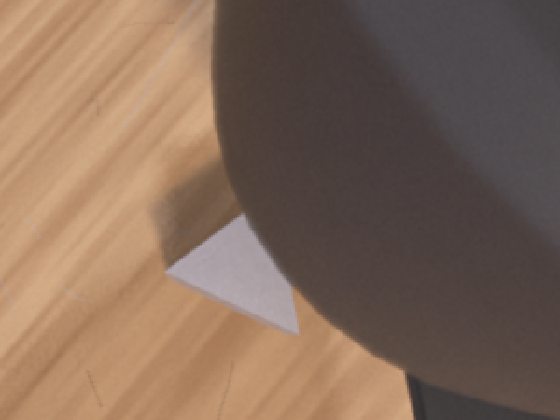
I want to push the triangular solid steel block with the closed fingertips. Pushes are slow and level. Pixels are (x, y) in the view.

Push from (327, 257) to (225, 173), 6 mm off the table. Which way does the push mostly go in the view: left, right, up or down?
left

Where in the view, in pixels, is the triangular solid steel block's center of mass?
(242, 269)

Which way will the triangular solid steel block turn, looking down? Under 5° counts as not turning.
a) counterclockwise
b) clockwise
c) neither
a
